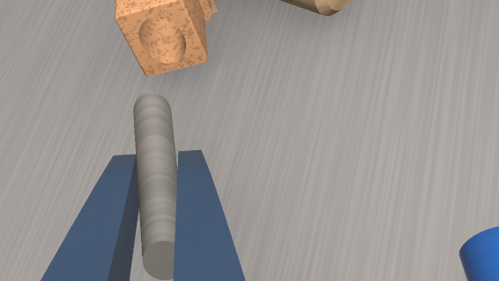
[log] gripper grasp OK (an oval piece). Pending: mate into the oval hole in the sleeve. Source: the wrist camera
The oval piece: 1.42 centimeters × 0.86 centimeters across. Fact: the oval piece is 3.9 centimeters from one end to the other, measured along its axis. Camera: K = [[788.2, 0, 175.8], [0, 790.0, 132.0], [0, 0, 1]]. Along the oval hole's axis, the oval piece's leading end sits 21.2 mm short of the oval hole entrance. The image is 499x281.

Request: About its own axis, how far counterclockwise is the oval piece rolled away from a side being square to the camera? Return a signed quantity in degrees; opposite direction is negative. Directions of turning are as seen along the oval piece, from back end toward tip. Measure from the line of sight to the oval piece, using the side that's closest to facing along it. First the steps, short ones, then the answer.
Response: Across its tip, its midline runs from (133, 115) to (171, 111)
Square to the camera, that would run from (133, 114) to (171, 111)
So it's rolled about 2° counterclockwise
Final answer: +2
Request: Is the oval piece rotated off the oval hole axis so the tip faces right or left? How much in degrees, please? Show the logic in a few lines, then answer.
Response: Tip at (152, 113)
30 mm back along its center line: (161, 222)
If it were straight, that would be at (154, 226)
The difference has a component of 7.4 px right
At about 4.95 px/mm, that's 7.4 / 4.95 = 1.5 mm
Its back end leans asin(1.5 / 30) = 3° that way, so its tip points left
Final answer: Left, 3 degrees
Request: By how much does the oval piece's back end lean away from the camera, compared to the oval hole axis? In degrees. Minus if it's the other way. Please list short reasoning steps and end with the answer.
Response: If it were straight, the oval piece would be seen about 50° from end-on
It's seen about 47° from end-on
Its back end leans 50 - 47 = 3° closer to the camera, so its tip points farther from the camera
Final answer: -3
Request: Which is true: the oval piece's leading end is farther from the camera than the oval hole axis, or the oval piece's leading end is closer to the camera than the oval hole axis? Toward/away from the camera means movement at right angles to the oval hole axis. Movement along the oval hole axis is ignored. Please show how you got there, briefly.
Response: Tip at (152, 113), oval hole at (162, 40)
Gap along the axis ≈ 21.2 mm
Pushed straight in, it lands at (151, 47)
Its miss has a component of 6.3 px farther from the camera
Scale that way ≈ 2.96 px/mm
Offset = 6.3 / 2.96 = 2.1 mm
Final answer: Farther
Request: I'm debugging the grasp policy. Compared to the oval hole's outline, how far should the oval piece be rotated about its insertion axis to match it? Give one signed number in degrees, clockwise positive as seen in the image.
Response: -15°
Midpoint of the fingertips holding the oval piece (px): (159, 173)
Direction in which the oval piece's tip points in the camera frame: [-0.08, -0.75, 0.66]
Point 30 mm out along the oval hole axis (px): (165, 137)
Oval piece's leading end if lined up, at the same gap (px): (164, 106)
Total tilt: 4 degrees
